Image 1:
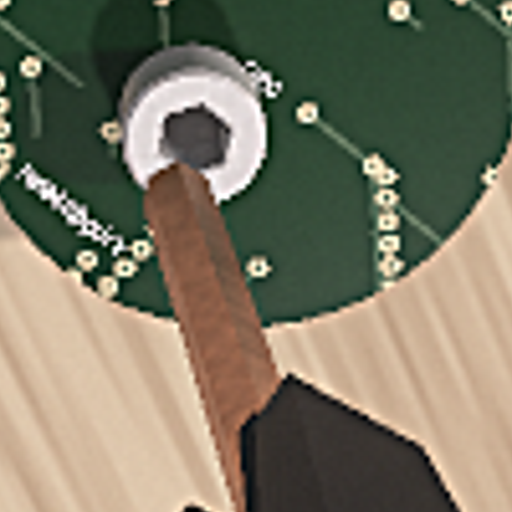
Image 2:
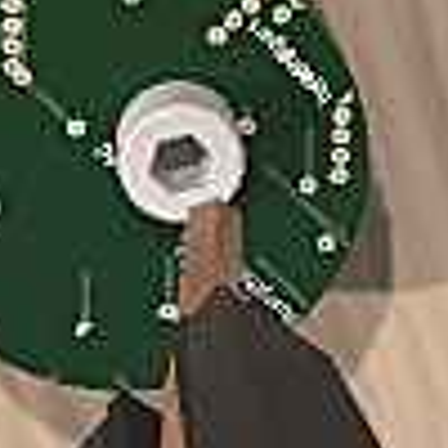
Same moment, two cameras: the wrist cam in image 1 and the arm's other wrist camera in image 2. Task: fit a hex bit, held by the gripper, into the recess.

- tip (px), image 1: (175, 191)
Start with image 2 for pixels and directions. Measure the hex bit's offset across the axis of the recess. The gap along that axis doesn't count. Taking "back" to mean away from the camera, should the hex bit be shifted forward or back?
forward
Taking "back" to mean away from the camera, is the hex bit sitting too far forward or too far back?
too far back
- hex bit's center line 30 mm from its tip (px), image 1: (247, 411)
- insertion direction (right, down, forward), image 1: [0.00, -0.21, 0.98]
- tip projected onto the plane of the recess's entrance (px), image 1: (169, 136)
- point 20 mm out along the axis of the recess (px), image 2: (199, 259)
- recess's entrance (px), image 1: (193, 140)
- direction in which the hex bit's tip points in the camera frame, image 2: [0.10, -0.10, 0.99]
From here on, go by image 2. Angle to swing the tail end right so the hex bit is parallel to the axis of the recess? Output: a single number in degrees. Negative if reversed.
4
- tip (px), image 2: (213, 224)
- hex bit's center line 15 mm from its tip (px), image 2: (209, 282)
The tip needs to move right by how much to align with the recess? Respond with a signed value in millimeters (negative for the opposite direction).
-1.6
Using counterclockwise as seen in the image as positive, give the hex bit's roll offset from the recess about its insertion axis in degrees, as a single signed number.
8
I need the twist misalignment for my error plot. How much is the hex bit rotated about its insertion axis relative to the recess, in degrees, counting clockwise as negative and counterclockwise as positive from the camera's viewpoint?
8°
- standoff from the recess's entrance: 11.9 mm
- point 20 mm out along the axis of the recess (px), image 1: (205, 237)
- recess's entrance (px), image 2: (182, 166)
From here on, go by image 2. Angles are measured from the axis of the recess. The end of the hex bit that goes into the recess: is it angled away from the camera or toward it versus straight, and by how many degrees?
Away from the camera, 7°
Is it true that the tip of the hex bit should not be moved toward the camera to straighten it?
No
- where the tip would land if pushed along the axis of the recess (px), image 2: (202, 171)
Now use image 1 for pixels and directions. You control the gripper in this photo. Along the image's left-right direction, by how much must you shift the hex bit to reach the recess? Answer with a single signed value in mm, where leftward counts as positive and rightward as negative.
-1.7 mm
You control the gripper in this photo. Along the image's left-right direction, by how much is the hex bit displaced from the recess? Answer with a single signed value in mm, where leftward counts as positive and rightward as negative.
+1.7 mm
